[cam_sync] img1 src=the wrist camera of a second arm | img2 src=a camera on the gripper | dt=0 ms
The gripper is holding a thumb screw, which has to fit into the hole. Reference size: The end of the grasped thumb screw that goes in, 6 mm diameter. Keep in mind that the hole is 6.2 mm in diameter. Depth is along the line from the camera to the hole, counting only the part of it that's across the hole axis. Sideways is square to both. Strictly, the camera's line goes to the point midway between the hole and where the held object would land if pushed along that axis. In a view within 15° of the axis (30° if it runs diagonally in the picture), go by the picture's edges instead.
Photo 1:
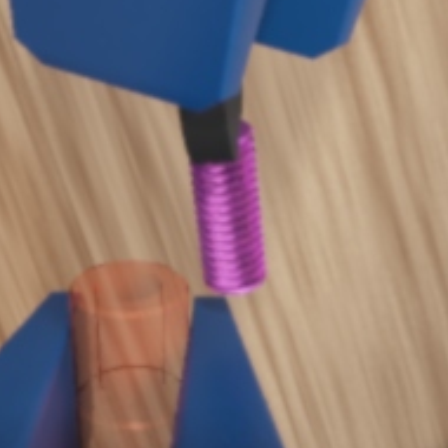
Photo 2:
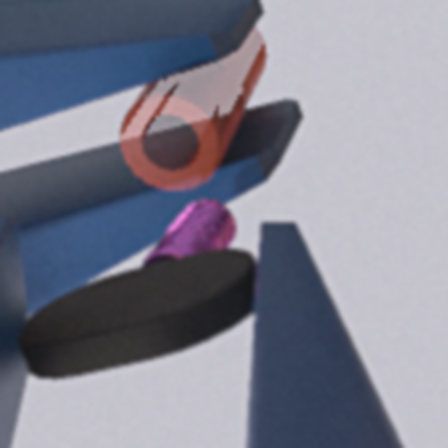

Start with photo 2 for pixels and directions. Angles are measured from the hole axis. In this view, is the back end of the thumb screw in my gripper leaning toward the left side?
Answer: Yes
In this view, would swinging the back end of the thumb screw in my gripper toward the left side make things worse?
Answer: Yes
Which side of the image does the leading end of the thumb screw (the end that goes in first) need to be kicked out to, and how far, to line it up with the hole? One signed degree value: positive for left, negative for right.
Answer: 7°
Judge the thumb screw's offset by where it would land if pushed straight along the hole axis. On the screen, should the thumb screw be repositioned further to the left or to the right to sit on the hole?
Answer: It should be repositioned further to the left.
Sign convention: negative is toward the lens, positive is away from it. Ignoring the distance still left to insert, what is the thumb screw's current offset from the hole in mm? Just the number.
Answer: 6.0
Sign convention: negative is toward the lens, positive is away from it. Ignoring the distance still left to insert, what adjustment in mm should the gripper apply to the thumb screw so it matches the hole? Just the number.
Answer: -6.0
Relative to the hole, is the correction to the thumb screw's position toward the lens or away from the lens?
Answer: Toward the lens
